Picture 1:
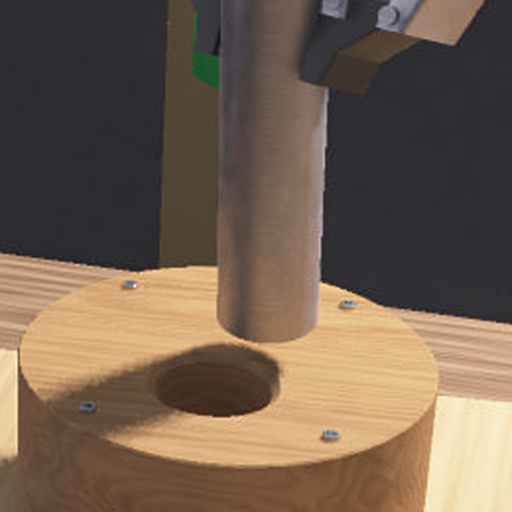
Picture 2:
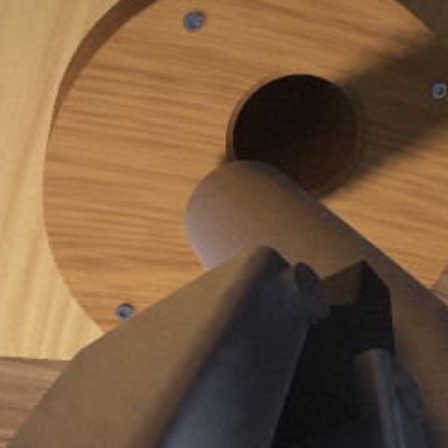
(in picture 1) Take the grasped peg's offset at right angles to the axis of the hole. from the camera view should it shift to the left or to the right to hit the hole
to the left
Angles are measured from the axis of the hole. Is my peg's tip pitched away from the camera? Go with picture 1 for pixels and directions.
Yes.
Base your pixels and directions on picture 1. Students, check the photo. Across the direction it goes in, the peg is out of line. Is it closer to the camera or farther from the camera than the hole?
Farther
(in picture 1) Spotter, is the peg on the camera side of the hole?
No
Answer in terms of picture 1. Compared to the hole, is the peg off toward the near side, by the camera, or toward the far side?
Toward the far side, 16.3 mm.
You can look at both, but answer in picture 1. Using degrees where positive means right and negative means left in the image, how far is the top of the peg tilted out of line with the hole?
-1.8°
